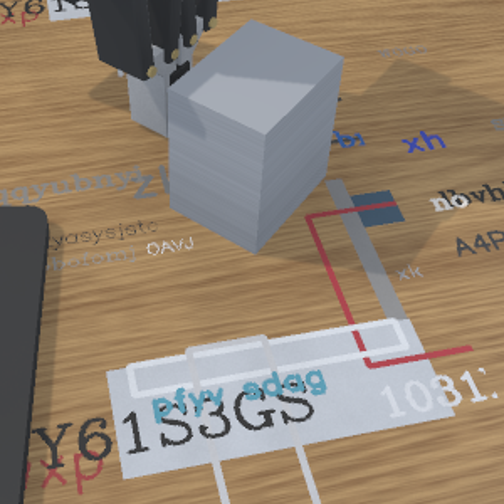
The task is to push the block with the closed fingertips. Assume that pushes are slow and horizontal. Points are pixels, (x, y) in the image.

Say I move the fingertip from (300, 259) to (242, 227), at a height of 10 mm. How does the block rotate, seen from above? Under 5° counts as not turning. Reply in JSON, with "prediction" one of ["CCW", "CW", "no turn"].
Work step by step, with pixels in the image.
In the image, it goes mostly left.
The center of mass is at (253, 135). Projected to the push's height, it's at (250, 174).
The push's line passes below the center of mass.
Pushing left, below the center of mass, turns it clockwise.
Answer: {"prediction": "CW"}
